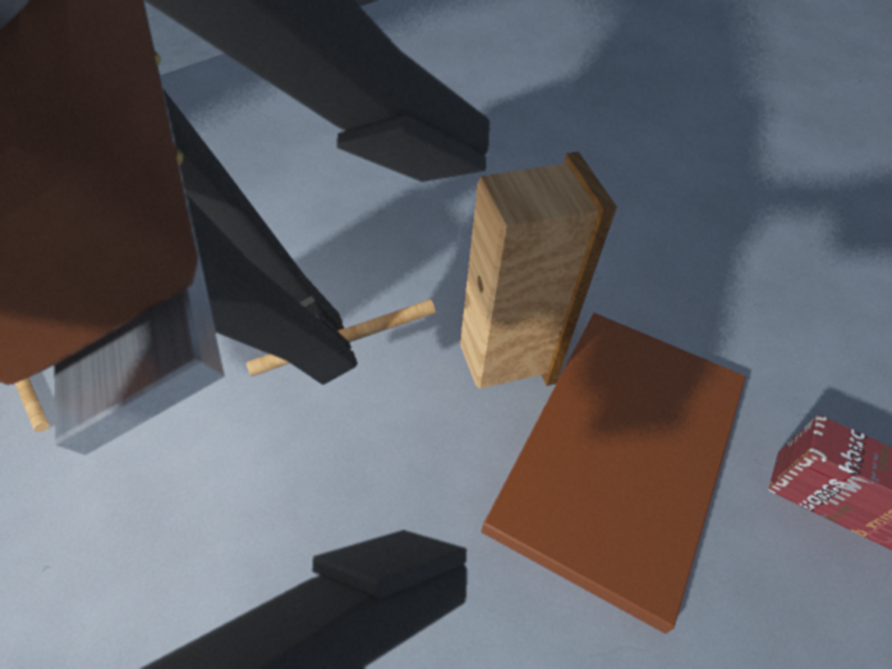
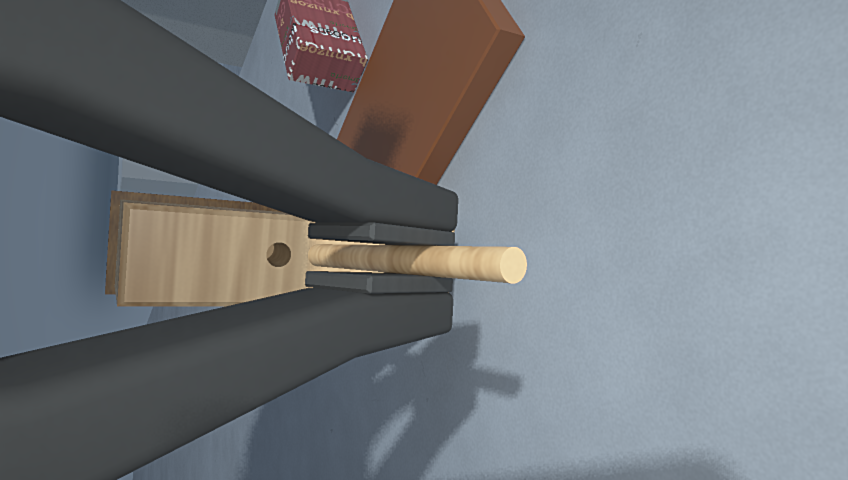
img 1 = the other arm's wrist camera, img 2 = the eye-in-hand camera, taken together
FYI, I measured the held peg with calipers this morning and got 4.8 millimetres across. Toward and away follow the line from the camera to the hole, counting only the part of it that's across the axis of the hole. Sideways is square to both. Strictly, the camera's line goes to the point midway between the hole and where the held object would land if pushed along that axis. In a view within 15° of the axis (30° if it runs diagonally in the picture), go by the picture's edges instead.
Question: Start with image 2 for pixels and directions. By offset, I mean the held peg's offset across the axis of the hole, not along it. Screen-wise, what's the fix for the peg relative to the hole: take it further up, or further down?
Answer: Take it further down on the screen.
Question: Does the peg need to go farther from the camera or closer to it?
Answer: Closer to the camera, by 3.3 mm.
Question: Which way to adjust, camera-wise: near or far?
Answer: Near.
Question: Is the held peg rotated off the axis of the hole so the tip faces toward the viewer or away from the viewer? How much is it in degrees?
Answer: Toward, 4°
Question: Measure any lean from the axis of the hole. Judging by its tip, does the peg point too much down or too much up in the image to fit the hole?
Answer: down
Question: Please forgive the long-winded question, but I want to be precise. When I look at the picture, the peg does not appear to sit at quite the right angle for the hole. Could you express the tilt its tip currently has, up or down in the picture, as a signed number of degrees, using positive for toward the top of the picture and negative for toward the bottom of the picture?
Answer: -7°
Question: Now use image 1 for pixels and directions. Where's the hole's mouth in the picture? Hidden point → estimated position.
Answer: (480, 284)
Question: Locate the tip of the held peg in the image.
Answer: (432, 306)
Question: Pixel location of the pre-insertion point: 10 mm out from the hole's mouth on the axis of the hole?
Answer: (450, 290)
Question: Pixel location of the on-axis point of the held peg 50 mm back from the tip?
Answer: (280, 358)
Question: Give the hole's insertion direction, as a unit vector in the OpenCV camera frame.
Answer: [0.96, -0.20, 0.21]
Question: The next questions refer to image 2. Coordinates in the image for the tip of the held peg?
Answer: (318, 255)
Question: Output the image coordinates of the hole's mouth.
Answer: (278, 254)
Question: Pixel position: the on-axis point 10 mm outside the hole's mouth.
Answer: (290, 259)
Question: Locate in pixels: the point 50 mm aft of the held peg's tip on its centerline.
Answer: (467, 262)
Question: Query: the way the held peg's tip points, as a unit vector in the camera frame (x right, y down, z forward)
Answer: [-0.58, 0.00, 0.82]
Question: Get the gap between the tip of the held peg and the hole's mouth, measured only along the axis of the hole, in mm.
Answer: 16.4 mm
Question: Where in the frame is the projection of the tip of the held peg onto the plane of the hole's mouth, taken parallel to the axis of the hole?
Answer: (296, 247)
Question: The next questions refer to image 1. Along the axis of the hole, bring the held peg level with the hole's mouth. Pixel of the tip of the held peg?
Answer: (480, 296)
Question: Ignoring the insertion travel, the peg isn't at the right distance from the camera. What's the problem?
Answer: It's too far from the camera.
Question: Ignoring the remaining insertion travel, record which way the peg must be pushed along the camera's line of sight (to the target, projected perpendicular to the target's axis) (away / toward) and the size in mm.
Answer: Toward, 1.9 mm
